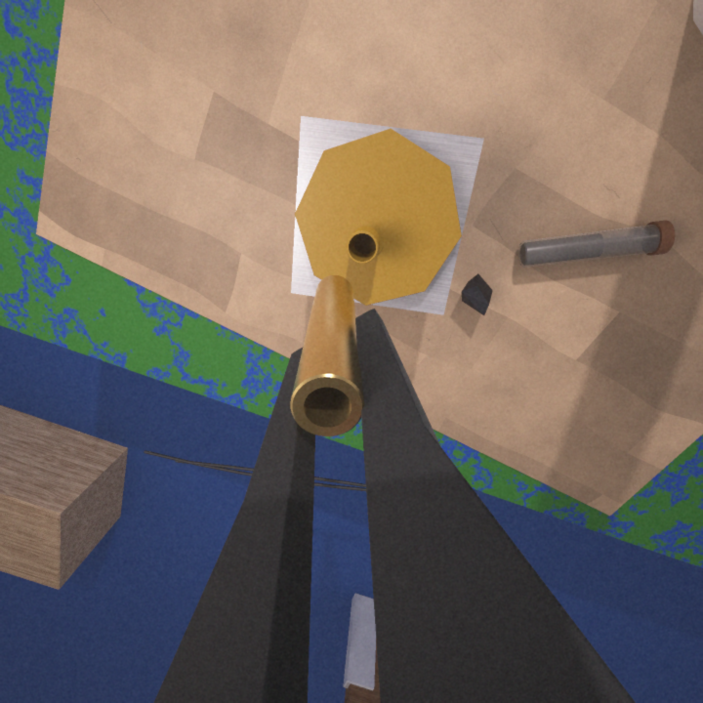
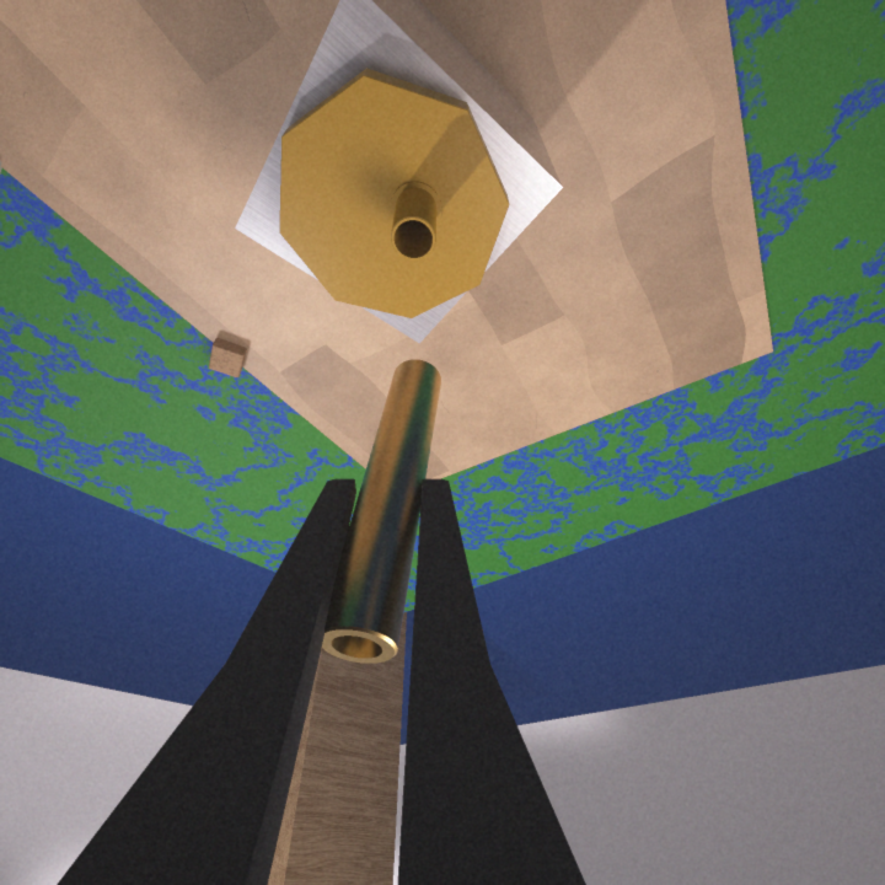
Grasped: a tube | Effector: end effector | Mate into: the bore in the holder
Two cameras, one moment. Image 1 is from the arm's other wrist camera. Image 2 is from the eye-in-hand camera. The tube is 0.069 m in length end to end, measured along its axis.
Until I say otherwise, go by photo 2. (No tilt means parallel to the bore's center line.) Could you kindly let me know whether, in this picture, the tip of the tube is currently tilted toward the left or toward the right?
The tip is tilted toward the right.
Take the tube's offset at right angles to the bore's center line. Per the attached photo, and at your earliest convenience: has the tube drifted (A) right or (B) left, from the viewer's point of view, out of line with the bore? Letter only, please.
A
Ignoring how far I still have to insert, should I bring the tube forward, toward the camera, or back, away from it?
I should bring it back.
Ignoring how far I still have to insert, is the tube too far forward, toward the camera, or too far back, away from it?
It's too far forward.
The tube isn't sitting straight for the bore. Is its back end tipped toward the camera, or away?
Toward
